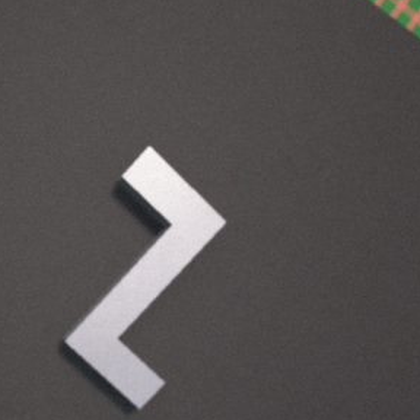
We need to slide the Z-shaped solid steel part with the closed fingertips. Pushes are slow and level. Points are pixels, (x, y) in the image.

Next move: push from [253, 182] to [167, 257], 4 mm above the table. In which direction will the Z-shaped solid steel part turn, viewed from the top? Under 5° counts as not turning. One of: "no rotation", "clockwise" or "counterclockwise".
no rotation
